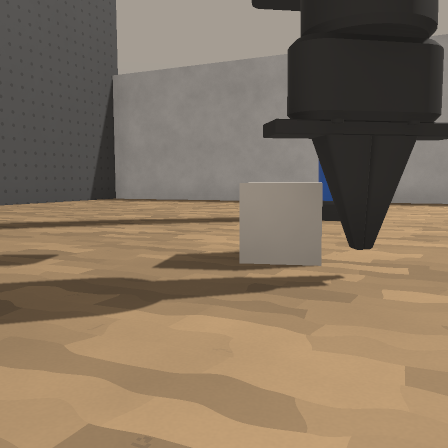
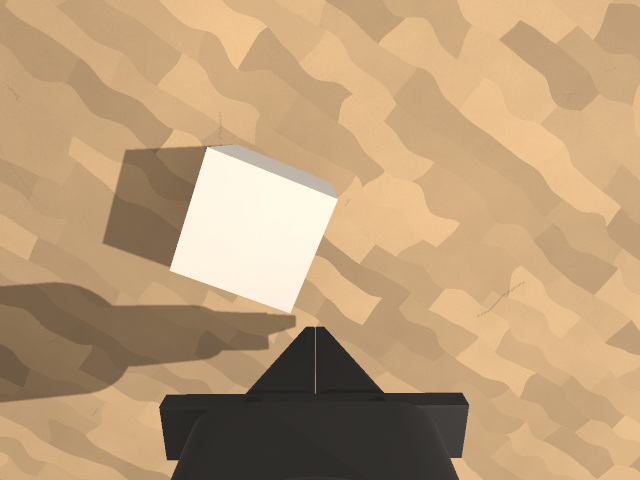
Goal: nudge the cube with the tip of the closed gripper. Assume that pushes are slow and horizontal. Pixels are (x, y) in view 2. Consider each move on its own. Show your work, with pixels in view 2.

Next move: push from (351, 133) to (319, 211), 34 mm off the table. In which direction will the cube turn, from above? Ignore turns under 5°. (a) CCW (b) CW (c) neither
Center of mass: (261, 221)
Looking along the push, its line passes 17 mm left of the center of mass.
Pushing on the left turns it clockwise.
Answer: b

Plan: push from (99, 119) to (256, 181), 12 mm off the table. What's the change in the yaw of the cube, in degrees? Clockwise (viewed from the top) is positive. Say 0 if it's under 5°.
Center of mass: (261, 221)
Looking along the push, its line passes 12 mm left of the center of mass.
Pushing on the left turns it clockwise.
Answer: 37

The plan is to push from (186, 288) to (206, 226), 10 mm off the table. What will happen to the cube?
Center of mass: (261, 221)
Looking along the push, its line passes 20 mm left of the center of mass.
Pushing on the left turns it clockwise.
Answer: It slides, and turns clockwise by about 20° (seen from above).

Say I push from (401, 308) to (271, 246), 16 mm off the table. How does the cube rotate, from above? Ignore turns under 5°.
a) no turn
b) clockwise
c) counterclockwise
Center of mass: (261, 221)
Looking along the push, its line passes 9 mm left of the center of mass.
Pushing on the left turns it clockwise.
Answer: b
